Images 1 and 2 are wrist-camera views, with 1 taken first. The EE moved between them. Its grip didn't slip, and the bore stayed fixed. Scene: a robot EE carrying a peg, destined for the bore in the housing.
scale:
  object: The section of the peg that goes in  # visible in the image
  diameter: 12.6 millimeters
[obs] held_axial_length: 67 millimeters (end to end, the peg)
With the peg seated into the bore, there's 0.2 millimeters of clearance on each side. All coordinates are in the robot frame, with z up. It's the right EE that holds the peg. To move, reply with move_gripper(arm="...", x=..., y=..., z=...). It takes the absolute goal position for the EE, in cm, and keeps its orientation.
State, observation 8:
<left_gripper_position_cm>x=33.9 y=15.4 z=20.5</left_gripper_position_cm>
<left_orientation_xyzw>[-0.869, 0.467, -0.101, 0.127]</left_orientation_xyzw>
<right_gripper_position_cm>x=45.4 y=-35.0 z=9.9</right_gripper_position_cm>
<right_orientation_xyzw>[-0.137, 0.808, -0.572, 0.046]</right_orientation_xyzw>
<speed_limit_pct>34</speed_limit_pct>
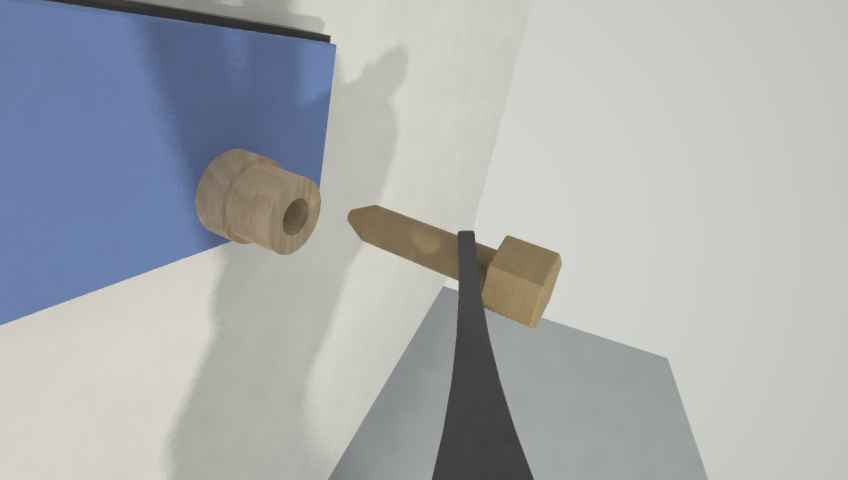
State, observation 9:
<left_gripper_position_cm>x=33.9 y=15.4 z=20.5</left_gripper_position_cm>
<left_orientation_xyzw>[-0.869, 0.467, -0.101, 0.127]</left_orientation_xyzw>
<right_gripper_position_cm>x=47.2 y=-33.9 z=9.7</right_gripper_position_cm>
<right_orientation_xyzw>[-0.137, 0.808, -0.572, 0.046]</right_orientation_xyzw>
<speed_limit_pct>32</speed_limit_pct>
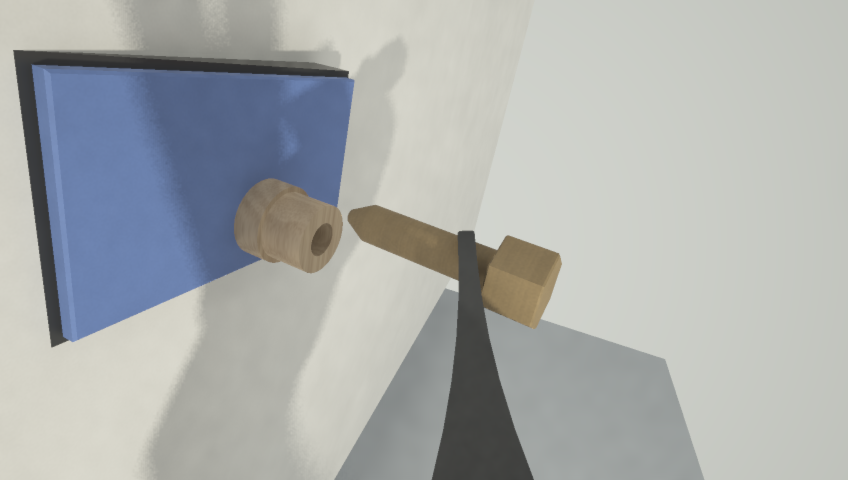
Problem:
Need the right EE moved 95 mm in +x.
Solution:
move_gripper(arm="right", x=56.7, y=-33.9, z=9.7)
